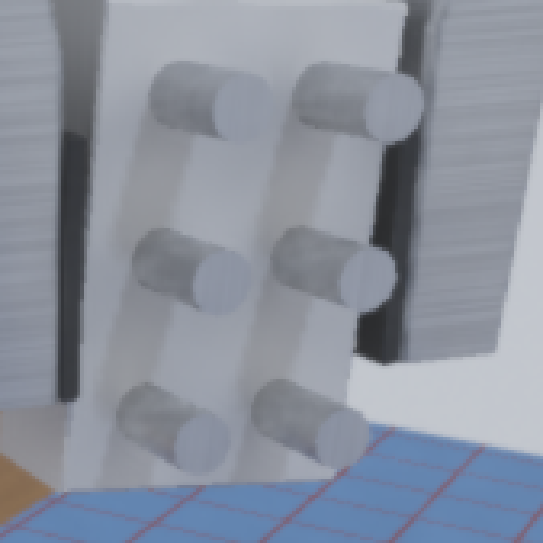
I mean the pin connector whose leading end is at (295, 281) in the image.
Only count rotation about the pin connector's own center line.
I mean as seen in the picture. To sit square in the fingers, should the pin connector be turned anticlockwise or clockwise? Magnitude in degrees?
Anticlockwise, 4°

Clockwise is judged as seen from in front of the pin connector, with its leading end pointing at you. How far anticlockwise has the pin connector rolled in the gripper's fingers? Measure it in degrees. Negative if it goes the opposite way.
-4

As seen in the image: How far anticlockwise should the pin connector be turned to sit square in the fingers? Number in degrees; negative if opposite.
4
